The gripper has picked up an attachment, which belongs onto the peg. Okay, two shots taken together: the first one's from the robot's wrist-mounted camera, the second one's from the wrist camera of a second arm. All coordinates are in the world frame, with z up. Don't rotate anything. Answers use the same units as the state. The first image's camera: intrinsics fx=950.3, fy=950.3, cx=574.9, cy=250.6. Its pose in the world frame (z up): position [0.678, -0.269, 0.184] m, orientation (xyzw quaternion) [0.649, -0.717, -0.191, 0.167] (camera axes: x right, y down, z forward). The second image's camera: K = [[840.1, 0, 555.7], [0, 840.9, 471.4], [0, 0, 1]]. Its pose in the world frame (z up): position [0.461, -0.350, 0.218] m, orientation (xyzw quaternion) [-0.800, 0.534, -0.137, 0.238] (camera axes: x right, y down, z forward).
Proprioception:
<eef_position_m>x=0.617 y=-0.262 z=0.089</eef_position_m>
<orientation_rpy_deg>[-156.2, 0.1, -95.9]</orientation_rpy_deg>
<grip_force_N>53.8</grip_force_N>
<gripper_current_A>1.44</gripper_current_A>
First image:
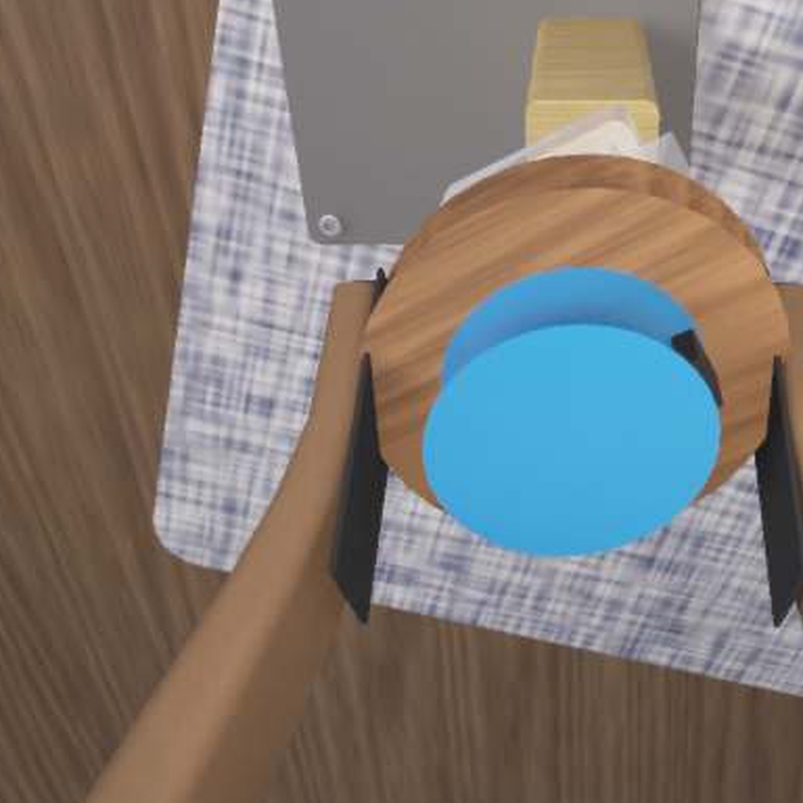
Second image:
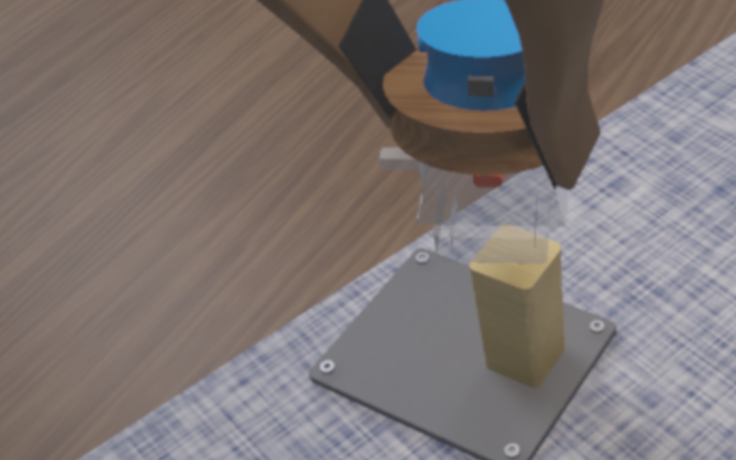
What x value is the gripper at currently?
0.617 m
